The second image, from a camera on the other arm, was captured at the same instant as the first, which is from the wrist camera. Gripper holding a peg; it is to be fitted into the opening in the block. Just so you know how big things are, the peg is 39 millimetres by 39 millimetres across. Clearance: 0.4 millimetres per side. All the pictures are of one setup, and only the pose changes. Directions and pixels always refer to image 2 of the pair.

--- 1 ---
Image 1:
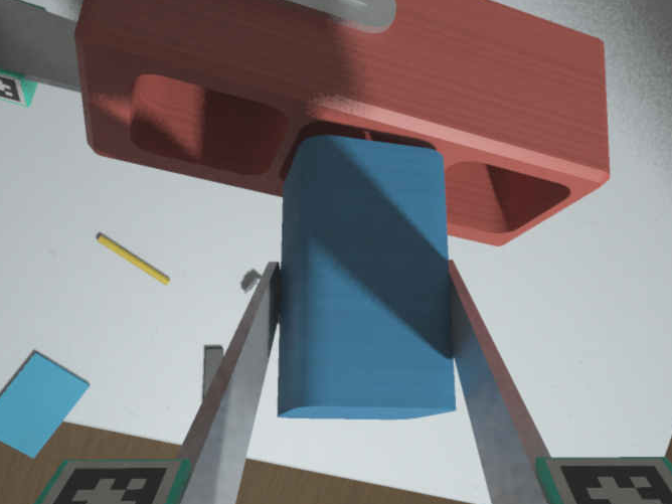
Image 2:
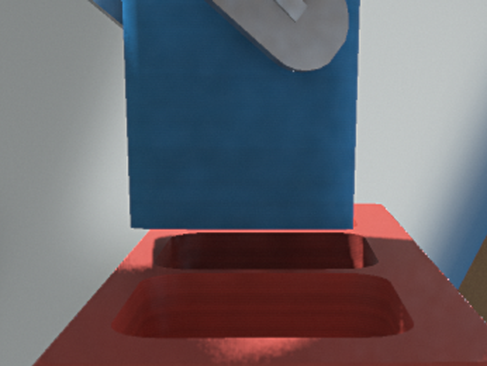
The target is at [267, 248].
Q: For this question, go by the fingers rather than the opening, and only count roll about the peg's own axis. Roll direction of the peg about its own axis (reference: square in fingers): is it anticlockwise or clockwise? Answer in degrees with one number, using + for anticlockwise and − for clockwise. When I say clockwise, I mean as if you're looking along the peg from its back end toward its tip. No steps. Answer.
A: -16.7
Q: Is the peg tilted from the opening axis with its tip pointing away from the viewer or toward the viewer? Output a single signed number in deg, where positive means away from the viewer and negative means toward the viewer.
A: -5.8
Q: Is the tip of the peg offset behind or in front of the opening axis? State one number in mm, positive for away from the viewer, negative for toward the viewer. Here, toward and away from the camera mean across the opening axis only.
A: 0
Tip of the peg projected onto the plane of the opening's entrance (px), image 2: [241, 248]

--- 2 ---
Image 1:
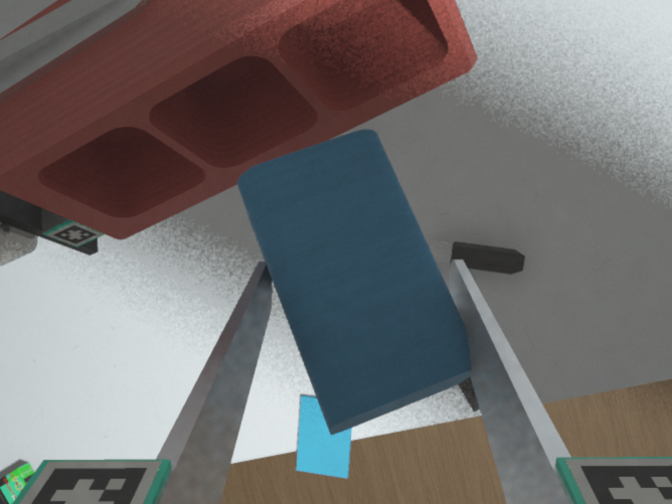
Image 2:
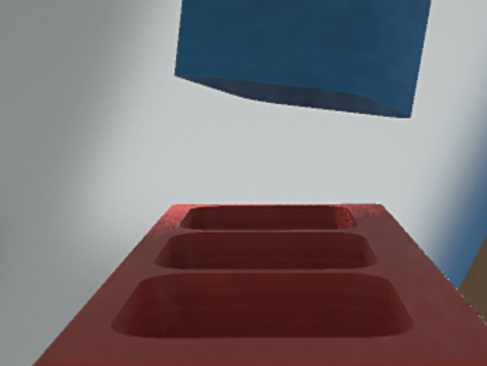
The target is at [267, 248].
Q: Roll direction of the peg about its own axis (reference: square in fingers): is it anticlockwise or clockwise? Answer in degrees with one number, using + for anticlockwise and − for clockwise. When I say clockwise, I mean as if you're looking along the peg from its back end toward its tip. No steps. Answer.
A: -2.7
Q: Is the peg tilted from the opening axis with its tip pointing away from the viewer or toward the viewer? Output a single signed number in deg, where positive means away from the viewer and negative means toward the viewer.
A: -5.6
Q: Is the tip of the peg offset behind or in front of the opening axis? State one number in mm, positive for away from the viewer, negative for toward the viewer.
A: +15
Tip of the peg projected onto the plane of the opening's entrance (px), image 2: [296, 235]

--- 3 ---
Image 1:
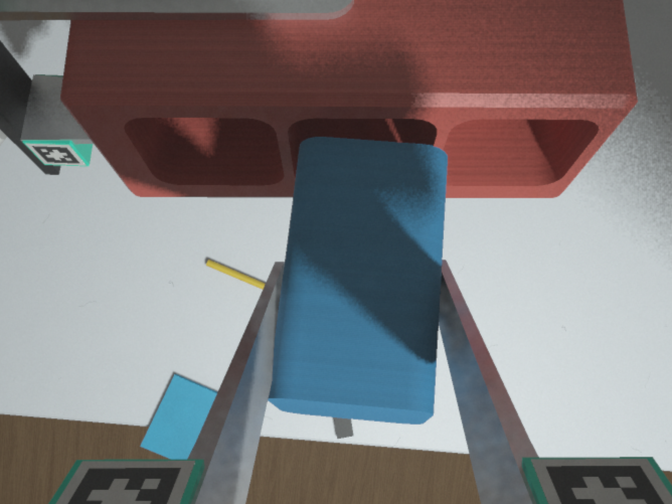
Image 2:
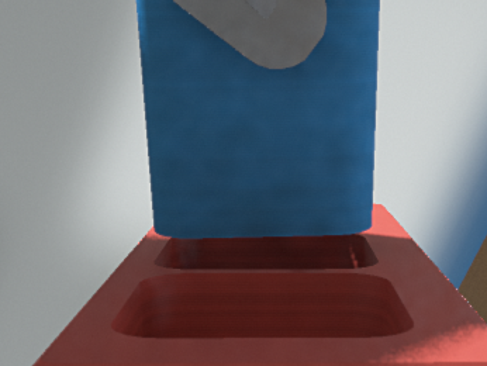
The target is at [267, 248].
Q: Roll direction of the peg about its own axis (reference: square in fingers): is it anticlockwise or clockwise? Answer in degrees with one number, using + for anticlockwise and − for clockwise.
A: 0.0
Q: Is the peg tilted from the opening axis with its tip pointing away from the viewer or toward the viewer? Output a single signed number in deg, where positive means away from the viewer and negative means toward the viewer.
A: +5.6
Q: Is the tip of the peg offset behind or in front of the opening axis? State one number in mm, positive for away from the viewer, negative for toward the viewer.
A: +3
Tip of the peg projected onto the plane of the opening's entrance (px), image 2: [262, 245]

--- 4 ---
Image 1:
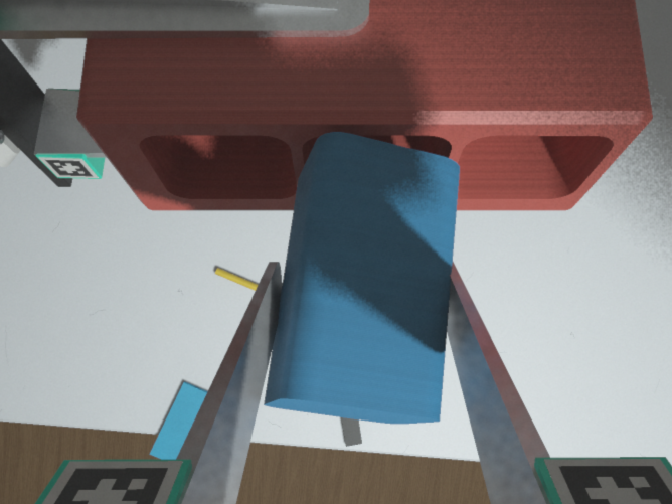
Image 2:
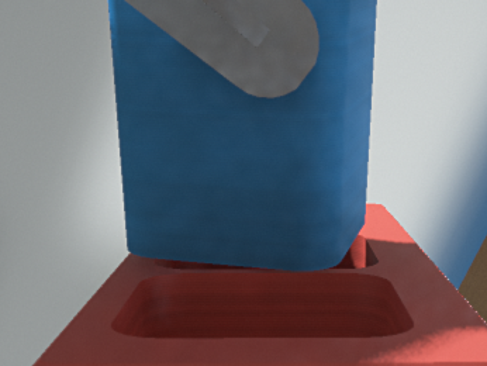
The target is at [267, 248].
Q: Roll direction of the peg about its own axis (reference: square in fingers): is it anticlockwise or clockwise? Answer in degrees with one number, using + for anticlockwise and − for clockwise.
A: -16.5
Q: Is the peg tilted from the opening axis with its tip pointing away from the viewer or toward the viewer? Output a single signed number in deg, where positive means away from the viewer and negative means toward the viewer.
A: +7.1
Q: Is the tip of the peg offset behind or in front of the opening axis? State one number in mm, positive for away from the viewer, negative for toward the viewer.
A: 0
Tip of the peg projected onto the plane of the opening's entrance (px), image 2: [252, 248]
